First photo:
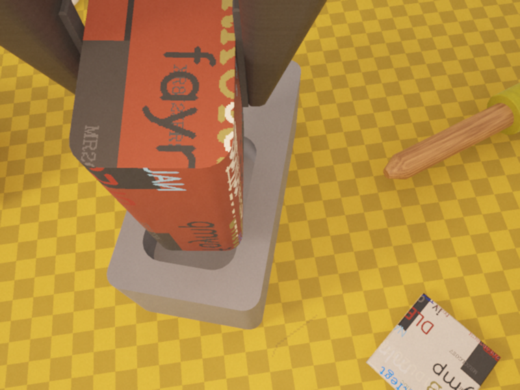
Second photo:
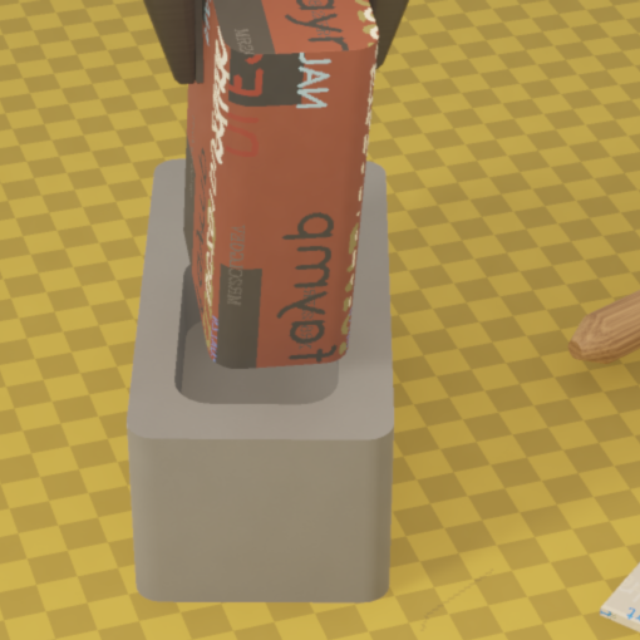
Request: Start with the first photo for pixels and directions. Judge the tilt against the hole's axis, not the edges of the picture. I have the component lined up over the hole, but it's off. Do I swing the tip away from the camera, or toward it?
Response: Toward the camera.

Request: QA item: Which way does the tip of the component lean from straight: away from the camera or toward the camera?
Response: The tip leans 7° away from the camera.

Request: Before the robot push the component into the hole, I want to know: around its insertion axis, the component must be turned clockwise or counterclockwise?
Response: Clockwise

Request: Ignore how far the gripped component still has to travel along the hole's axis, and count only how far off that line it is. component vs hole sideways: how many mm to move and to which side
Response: 1.7 mm, left

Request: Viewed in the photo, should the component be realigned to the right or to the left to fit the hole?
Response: Left

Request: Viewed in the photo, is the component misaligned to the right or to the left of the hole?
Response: Right
